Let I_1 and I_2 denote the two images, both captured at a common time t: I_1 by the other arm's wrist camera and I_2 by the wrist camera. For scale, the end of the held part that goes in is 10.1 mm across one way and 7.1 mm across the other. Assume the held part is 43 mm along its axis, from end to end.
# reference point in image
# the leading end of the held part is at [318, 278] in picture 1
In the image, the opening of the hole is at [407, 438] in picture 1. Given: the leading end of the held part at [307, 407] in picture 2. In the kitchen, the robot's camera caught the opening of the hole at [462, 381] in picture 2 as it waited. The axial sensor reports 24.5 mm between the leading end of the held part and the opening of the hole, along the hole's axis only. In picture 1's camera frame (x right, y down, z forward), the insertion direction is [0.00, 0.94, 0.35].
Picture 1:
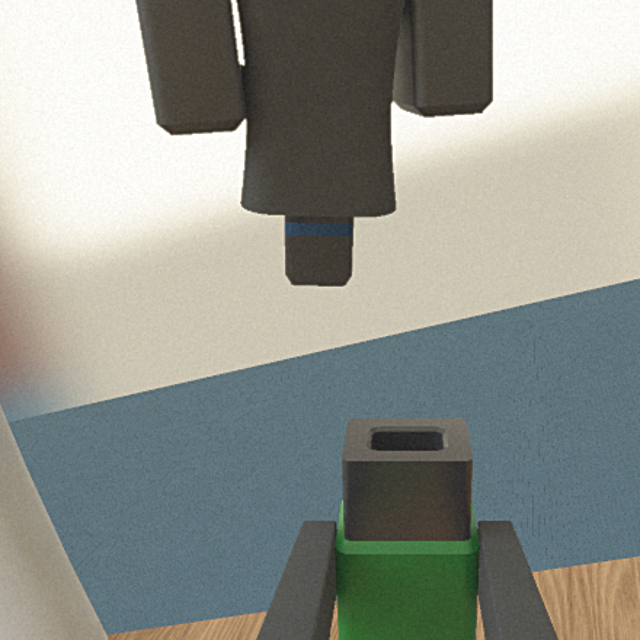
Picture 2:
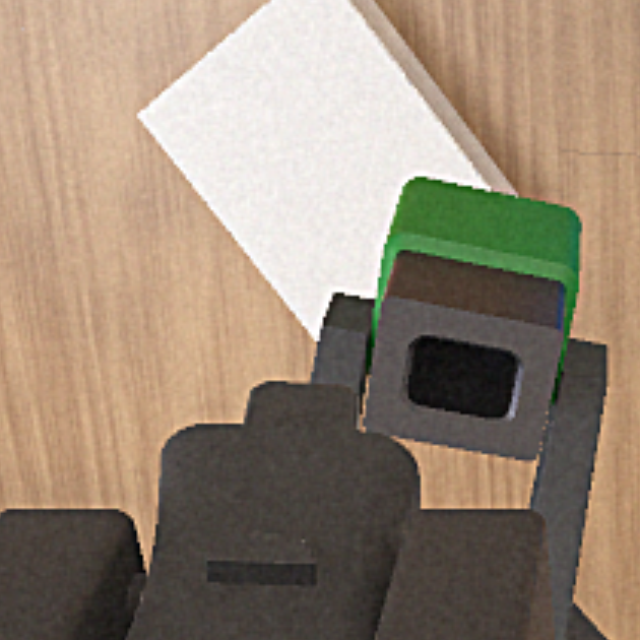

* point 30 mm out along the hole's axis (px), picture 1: [407, 249]
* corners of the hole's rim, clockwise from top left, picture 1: [372, 427], [442, 427], [444, 449], [369, 449]
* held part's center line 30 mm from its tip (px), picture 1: [319, 73]
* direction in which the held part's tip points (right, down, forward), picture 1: [-0.06, 0.85, 0.52]
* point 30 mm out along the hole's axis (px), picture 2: [438, 517]
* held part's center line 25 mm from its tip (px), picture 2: [276, 591]
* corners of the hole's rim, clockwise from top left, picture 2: [415, 336], [520, 357], [507, 424], [403, 405]
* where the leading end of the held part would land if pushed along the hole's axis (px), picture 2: [342, 306]
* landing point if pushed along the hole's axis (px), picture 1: [324, 423]
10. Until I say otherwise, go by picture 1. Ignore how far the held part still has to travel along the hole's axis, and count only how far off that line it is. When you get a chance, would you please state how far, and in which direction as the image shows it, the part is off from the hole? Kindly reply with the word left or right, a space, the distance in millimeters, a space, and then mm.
left 13.4 mm
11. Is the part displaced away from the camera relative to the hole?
Yes
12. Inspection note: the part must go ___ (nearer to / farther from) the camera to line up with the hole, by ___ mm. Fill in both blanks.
Nearer to, 7.0 mm
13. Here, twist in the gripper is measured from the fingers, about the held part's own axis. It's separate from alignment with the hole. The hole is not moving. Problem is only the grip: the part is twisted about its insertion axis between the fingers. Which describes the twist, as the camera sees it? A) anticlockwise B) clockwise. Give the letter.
B
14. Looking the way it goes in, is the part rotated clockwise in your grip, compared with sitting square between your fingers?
Yes
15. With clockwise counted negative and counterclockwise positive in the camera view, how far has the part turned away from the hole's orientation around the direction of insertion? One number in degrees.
+7°
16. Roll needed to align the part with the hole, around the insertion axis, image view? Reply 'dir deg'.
cw 7
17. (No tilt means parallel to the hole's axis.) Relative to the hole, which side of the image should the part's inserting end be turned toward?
Right
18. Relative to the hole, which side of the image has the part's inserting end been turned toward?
Left
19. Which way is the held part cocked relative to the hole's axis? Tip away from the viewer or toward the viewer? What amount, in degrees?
away, 11°
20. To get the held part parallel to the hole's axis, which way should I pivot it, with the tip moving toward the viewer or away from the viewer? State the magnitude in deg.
toward, 11°
